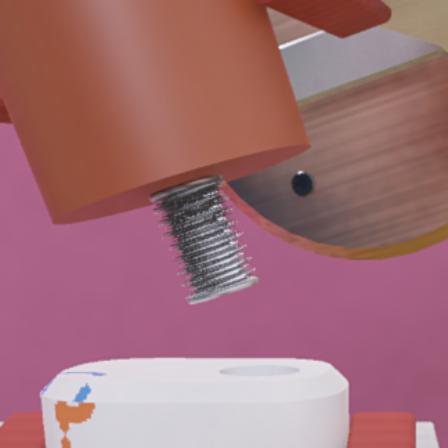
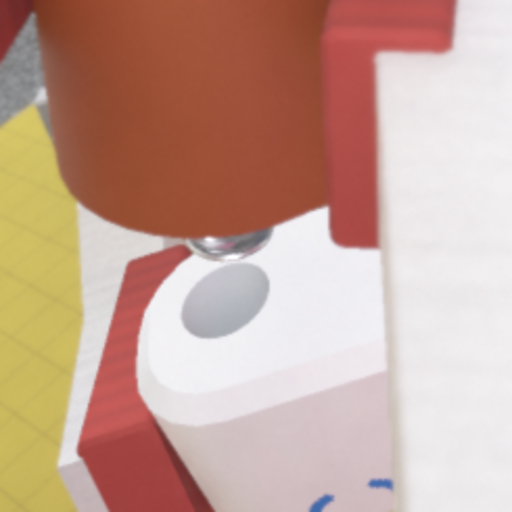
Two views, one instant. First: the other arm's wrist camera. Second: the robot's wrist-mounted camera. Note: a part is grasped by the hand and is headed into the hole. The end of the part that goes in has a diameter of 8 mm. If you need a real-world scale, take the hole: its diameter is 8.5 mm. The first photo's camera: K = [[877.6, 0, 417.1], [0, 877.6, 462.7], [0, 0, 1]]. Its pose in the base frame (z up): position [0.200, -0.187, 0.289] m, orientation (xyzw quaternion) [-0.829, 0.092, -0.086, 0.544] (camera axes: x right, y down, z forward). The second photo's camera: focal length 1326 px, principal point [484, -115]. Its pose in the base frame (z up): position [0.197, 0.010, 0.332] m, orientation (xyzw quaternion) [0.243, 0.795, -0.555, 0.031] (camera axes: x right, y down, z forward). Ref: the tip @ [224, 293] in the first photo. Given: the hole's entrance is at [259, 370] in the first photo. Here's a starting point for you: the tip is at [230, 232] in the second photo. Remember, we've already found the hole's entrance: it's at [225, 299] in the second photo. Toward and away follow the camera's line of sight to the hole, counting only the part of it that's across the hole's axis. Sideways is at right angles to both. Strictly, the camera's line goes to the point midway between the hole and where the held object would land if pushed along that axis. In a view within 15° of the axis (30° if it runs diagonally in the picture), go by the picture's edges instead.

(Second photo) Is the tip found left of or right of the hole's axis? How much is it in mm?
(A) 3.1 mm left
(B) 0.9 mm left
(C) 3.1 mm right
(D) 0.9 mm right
C

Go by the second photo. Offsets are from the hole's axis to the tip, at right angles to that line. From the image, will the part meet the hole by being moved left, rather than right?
Yes

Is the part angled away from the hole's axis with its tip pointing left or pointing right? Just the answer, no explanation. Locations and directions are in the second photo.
Left

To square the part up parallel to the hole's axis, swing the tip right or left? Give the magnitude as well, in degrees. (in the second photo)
16.8 degrees right
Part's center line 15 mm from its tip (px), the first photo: [171, 146]
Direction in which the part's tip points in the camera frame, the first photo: [0.29, 0.92, 0.28]
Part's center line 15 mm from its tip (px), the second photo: [217, 92]
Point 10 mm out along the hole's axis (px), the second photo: [183, 224]
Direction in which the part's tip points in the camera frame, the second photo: [-0.02, 0.89, 0.45]
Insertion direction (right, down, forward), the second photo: [0.26, 0.81, 0.52]
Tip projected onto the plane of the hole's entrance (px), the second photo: [261, 292]
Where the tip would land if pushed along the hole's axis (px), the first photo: [228, 369]

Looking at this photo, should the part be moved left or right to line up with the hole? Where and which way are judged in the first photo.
It should be moved right.

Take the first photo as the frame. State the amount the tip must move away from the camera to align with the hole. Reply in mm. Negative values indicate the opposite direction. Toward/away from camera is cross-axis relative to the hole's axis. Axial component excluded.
-1.2

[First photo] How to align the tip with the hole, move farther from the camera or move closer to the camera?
Closer
